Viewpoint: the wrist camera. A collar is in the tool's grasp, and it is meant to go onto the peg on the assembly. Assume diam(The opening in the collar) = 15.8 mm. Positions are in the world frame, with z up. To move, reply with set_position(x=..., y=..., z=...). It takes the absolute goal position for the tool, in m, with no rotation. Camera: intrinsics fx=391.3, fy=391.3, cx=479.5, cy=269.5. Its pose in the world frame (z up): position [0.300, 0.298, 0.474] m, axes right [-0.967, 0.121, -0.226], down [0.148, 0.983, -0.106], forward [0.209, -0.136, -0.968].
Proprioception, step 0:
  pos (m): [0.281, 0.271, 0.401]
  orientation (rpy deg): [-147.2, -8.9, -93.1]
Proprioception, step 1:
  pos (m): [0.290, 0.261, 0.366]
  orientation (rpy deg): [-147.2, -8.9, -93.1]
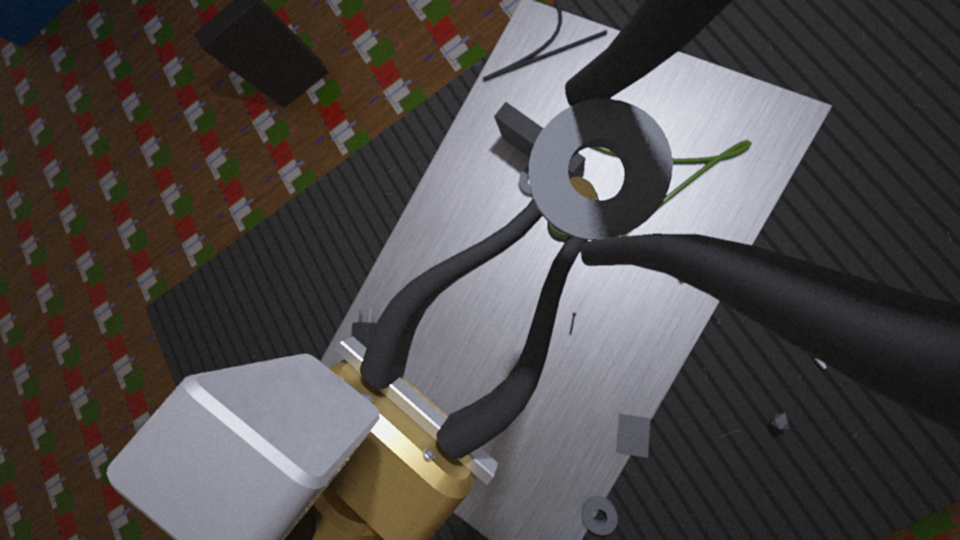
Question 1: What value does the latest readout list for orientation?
[-147.2, -8.9, -93.1]
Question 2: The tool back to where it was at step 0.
set_position(x=0.281, y=0.271, z=0.401)
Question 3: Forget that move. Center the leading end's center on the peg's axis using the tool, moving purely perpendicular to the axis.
set_position(x=0.293, y=0.261, z=0.366)
